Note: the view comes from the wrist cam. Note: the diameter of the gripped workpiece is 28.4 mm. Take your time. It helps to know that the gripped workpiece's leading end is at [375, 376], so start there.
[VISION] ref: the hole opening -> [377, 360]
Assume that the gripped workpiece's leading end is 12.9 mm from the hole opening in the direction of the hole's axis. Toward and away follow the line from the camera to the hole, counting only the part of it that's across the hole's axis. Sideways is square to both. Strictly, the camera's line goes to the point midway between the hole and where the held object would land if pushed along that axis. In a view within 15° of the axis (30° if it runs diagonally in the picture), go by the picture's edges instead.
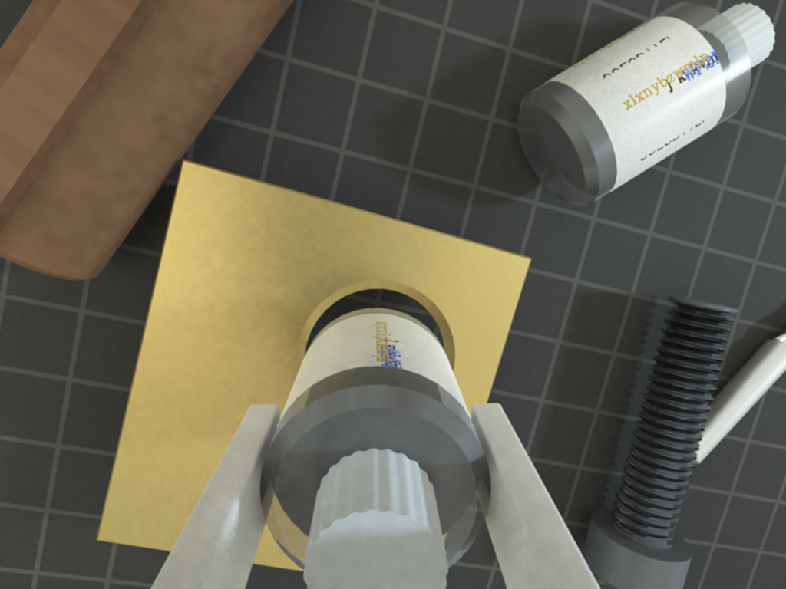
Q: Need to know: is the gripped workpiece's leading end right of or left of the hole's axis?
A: Left

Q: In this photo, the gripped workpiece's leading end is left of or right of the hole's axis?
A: Left

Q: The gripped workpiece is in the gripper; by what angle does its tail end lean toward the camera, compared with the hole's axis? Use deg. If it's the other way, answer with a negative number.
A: 0

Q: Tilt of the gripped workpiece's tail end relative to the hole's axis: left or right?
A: Left

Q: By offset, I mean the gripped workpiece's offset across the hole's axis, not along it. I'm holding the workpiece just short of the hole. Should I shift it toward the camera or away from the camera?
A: I should shift it away from the camera.

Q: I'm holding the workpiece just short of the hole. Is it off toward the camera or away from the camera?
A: It's off toward the camera.

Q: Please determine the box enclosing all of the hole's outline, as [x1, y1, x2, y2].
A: [305, 290, 446, 427]

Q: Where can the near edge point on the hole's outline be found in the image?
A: [347, 296]

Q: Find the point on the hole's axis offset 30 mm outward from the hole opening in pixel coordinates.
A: [401, 408]

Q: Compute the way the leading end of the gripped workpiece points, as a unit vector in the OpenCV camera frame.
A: [-0.02, -0.22, 0.97]

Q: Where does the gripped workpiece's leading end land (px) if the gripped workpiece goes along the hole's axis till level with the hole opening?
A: [368, 358]
